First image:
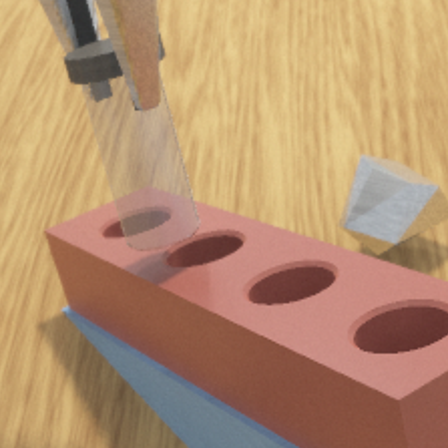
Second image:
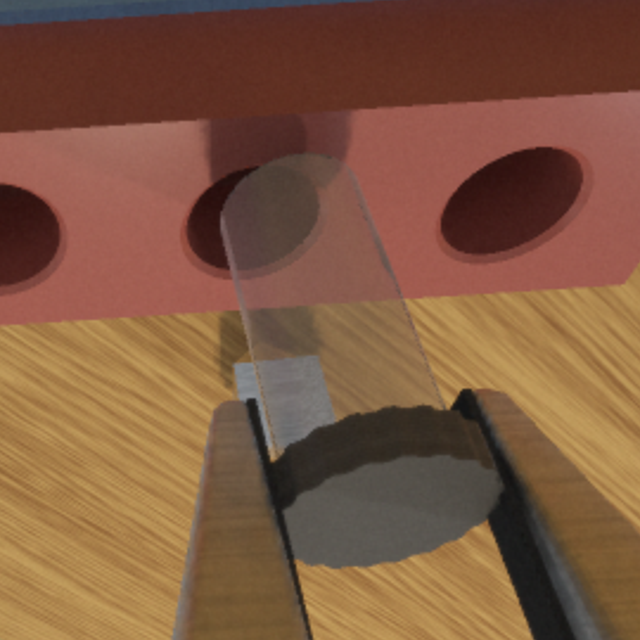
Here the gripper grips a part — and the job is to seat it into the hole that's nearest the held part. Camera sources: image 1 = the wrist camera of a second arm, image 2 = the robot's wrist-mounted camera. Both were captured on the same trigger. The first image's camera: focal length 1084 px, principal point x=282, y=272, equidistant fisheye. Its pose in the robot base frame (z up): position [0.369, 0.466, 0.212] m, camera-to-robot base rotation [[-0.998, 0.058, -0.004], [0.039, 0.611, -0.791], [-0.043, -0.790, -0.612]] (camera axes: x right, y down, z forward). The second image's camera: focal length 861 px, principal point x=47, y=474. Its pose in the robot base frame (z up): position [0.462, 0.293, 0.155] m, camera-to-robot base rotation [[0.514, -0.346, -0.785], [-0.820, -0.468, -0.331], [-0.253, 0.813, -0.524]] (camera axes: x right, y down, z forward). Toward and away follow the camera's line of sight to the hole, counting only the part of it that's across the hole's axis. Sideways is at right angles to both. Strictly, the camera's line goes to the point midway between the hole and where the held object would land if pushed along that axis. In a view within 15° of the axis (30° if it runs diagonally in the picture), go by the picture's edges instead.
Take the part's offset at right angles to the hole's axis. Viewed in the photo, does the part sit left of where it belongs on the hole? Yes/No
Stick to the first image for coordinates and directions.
Yes

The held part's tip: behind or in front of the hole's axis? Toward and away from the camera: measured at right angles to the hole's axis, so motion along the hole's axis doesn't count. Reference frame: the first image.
in front

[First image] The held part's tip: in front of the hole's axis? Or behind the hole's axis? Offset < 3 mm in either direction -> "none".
none
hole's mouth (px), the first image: x=203, y=248
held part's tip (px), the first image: x=164, y=236
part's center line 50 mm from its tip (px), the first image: x=112, y=48
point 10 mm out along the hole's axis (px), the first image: x=193, y=212
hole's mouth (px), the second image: x=253, y=226
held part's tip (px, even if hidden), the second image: x=288, y=207
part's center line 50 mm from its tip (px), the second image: x=382, y=510
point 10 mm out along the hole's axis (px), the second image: x=266, y=271
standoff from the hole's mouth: 7 mm
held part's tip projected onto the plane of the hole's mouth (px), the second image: x=278, y=177
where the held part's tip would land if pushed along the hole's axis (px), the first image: x=170, y=259

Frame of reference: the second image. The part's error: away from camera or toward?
Toward the camera.

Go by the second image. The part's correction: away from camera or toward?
Away from the camera.
